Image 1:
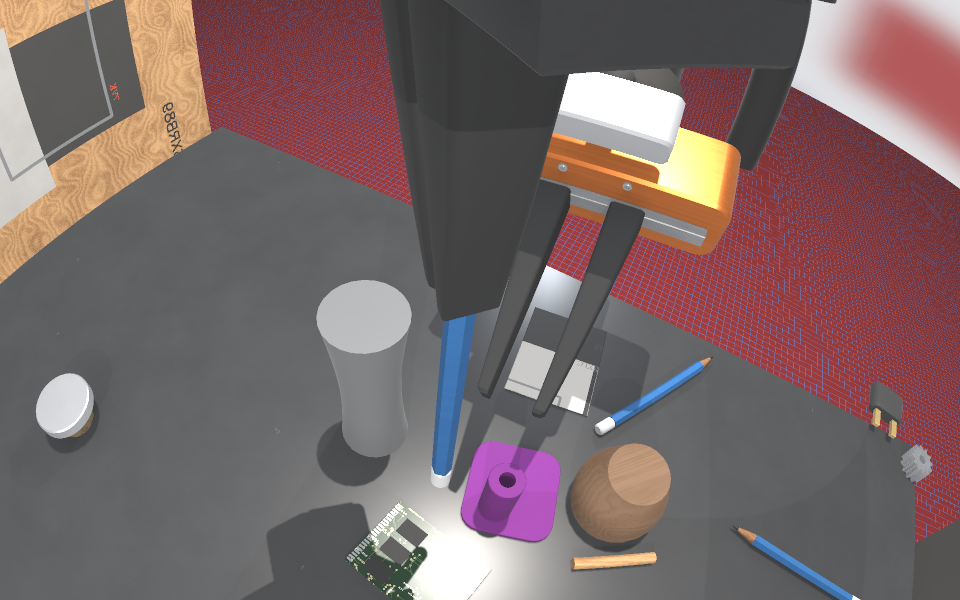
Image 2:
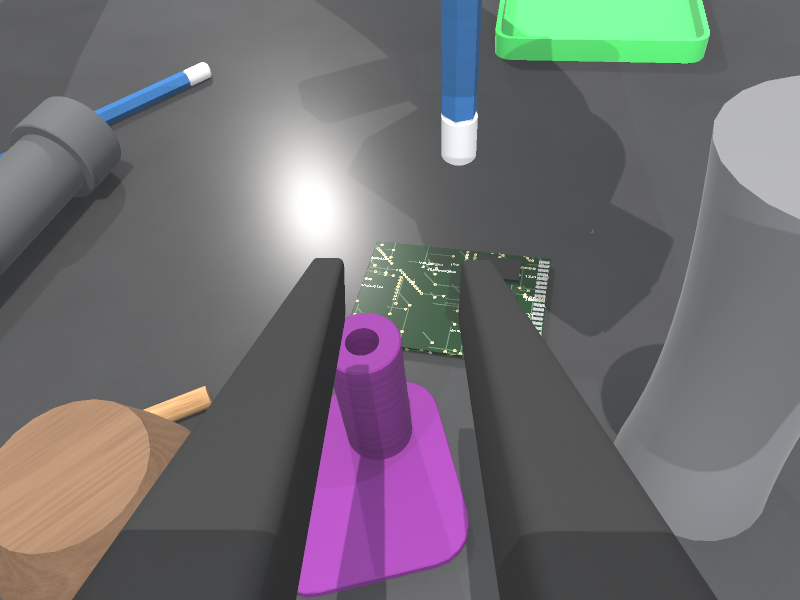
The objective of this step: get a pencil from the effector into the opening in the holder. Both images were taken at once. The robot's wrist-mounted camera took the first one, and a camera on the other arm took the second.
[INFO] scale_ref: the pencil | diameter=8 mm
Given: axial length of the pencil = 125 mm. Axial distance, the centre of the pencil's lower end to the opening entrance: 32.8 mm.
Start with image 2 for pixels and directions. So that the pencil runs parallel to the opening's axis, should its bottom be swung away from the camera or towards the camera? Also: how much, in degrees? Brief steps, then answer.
Bottom at (458, 157)
30 mm back along its center line: (461, 36)
If it were straight, that would be at (456, 33)
The difference has a component of 2.8 px towards the camera
At about 2.54 px/mm, that's 2.8 / 2.54 = 1.1 mm
Its rear end leans asin(1.1 / 30) = 2° that way, so its bottom points away from the camera
Final answer: 2 degrees towards
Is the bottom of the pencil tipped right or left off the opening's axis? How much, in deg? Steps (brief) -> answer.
Bottom at (458, 157)
30 mm back along its center line: (461, 36)
If it were straight, that would be at (456, 33)
The difference has a component of 3.7 px right
At about 5.06 px/mm, that's 3.7 / 5.06 = 0.7 mm
Its rear end leans asin(0.7 / 30) = 1° that way, so its bottom points left
Final answer: 1 degree left
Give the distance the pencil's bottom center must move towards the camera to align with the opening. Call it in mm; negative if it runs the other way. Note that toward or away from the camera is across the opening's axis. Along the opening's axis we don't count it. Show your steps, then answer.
Image 2: bottom at (458, 157), opening at (362, 341)
Image 1: bottom at (440, 480), opening at (507, 479)
Let g be the gap along the axis, d the offset away from image 2's camera, and s the offset to the right in image 2
s ≈ 27.2 mm
In image 2 it looks 37.4 mm out along the axis: 0.62 g + 0.78 d - 0.1 s = 37.4
In image 1 it looks -12.1 mm out along the axis: 0.4 g - 0.91 d - 0.07 s = -12.1
Solving: g = 32.6 mm, d = 25.5 mm
Final answer: +25.5
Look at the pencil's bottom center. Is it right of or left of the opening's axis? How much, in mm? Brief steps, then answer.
Bottom at (458, 157), opening at (362, 341)
Gap along the axis ≈ 32.8 mm
Pushed straight in, it lands at (460, 257)
Its miss has a component of 105.7 px right
Scale that way ≈ 3.89 px/mm
Offset = 105.7 / 3.89 = 27.2 mm
Final answer: 27.2 mm right
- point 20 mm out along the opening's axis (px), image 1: (515, 464)
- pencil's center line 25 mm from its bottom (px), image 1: (443, 453)
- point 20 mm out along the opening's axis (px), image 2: (351, 286)
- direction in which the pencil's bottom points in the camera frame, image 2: [0.04, 0.62, 0.78]
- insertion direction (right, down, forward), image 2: [0.07, 0.65, 0.76]
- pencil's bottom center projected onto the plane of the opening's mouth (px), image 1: (436, 504)
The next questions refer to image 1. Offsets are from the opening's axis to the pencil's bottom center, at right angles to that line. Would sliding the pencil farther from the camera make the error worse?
No
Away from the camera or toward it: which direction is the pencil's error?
Toward the camera.
